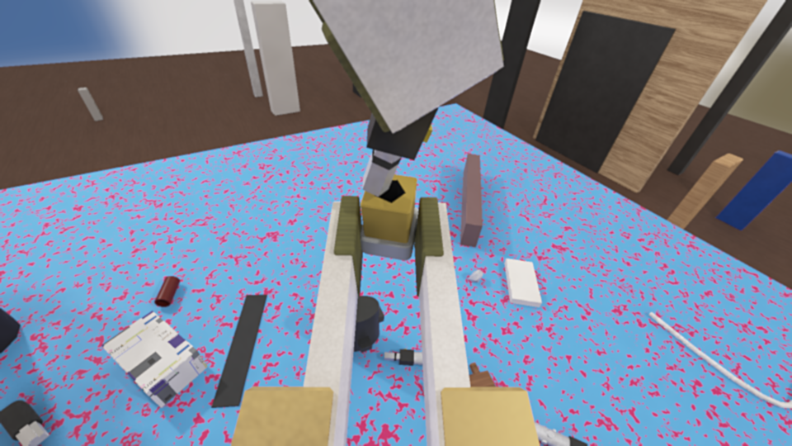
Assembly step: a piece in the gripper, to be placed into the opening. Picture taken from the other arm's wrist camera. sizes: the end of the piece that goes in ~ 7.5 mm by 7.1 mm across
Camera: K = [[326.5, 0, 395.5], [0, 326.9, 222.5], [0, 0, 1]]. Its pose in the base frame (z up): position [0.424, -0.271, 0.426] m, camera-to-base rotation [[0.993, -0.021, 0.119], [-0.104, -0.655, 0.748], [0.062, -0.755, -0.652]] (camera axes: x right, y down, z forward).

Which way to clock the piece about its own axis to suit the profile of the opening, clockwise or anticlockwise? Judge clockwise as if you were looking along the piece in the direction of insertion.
Clockwise
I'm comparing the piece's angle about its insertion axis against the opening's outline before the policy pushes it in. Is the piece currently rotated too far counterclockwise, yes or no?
Yes.
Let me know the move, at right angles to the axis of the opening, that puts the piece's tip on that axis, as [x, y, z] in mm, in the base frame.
[4.3, 0.4, 0.4]
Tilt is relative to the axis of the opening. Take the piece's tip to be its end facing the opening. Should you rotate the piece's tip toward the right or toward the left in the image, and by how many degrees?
Toward the right, 18.7°
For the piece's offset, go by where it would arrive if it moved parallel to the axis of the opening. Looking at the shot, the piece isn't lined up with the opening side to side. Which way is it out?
Left
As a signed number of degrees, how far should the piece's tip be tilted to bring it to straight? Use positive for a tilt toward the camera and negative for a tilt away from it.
-7.1°
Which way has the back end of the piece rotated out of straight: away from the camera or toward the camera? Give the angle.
Away from the camera, 7.1°
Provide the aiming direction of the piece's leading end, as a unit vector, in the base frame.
[-0.25, 0.13, -0.96]
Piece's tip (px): (373, 186)
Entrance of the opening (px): (389, 190)
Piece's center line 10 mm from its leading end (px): (385, 157)
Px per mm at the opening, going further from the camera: 2.7
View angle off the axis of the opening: 40.8 deg
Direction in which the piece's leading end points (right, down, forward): [-0.32, 0.65, 0.69]
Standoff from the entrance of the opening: 2 mm
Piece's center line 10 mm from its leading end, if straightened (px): (372, 159)
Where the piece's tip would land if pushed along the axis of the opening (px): (374, 192)
